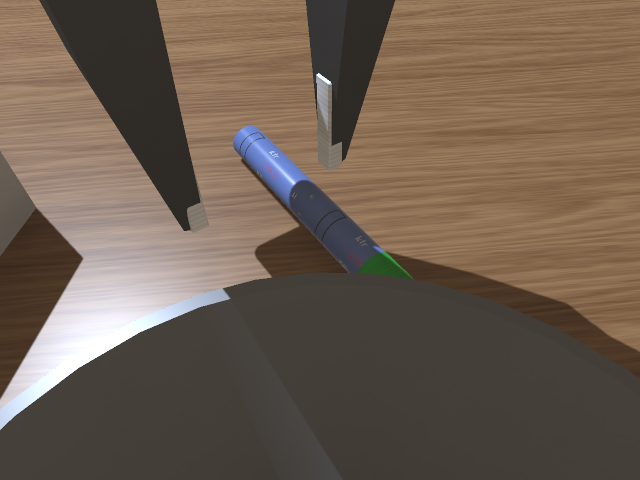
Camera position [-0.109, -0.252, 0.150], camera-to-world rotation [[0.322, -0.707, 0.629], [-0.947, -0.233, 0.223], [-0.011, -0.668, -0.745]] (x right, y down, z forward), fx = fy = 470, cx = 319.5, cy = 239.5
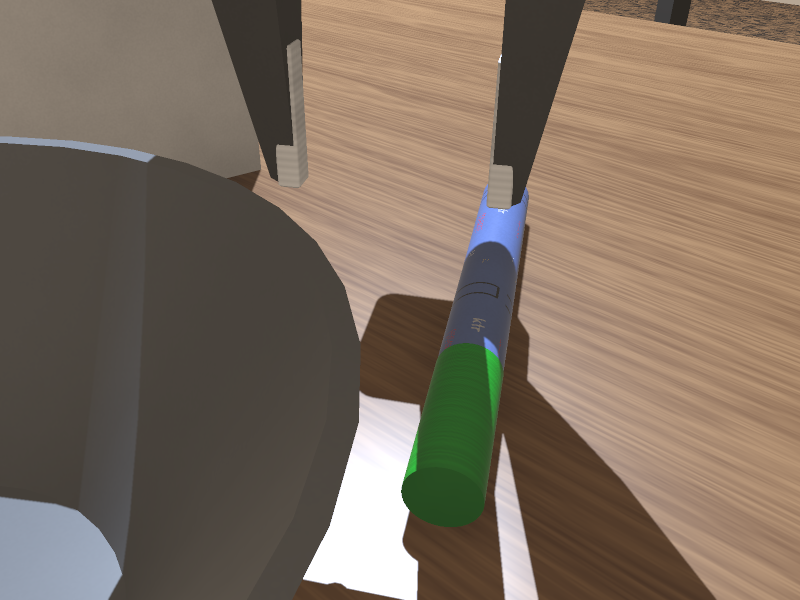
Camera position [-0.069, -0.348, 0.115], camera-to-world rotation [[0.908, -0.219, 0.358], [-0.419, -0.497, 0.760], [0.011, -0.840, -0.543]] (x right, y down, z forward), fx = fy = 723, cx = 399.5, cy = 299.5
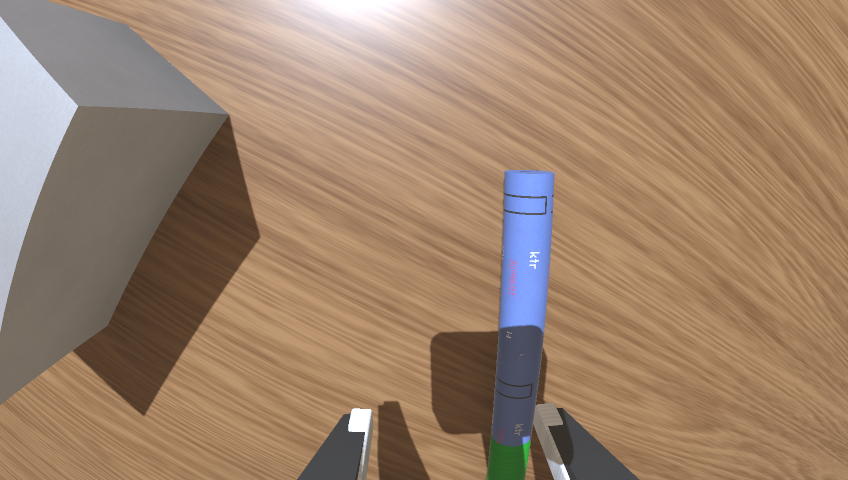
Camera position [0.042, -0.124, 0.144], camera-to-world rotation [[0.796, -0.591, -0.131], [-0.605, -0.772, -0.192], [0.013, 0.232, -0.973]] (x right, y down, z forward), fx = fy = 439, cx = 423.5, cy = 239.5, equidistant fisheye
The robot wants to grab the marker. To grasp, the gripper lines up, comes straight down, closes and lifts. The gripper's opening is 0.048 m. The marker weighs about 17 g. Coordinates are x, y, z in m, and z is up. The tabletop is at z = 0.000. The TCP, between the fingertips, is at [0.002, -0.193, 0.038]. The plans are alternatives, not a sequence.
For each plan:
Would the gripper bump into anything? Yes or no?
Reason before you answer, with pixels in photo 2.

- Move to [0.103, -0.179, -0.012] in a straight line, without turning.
Path of the gripper's tip: [394, 192] to [633, 257]
Height above the table: 0.038 m to -0.012 m
After 0.066 m, a finger hits the marker at [476, 221].
Answer: Yes

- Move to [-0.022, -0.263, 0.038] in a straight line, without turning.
Path of the gripper's tip: [394, 192] to [432, 371]
Height above the table: 0.038 m to 0.038 m
After 0.052 m, a finger hits the bowl at [221, 178].
Answer: Yes
